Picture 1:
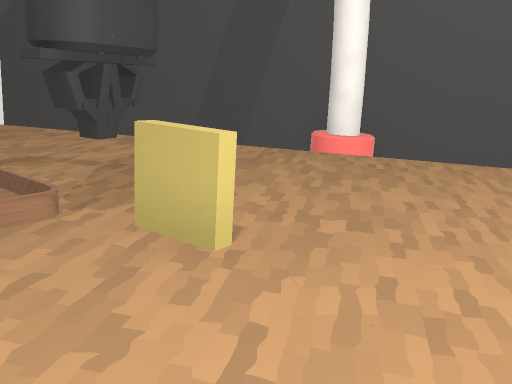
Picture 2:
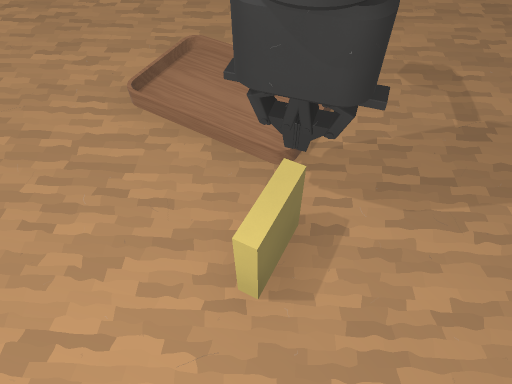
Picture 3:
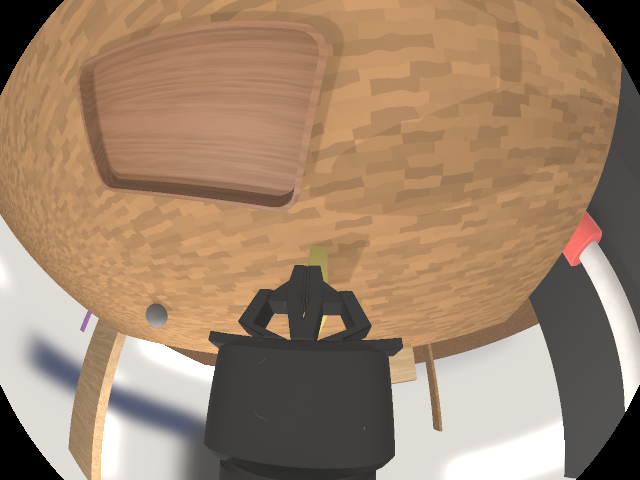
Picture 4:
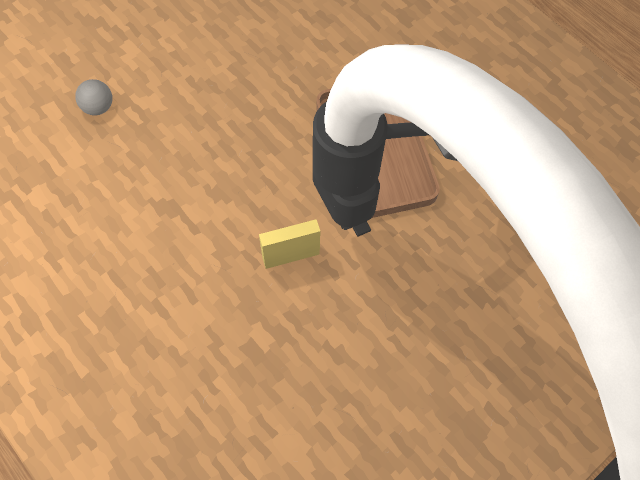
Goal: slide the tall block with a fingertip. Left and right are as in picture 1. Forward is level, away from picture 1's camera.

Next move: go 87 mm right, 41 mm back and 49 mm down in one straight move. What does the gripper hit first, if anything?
The tall block
